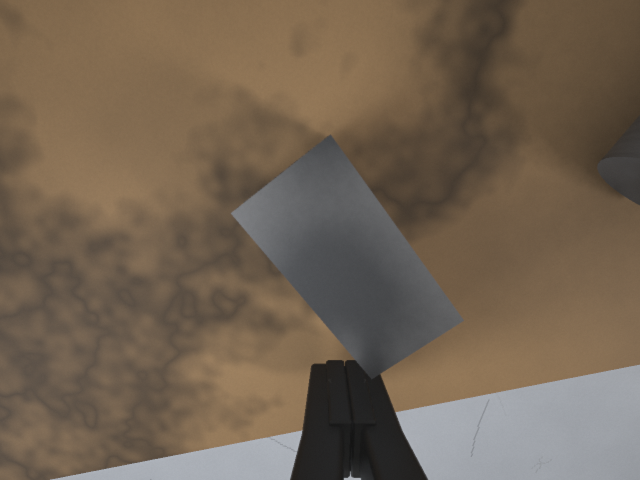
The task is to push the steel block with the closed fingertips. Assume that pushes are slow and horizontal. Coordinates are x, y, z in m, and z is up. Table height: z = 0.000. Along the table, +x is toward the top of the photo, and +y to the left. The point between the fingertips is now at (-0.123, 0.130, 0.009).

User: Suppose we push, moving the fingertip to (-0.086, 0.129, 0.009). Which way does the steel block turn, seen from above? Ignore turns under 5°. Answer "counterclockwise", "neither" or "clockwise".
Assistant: counterclockwise
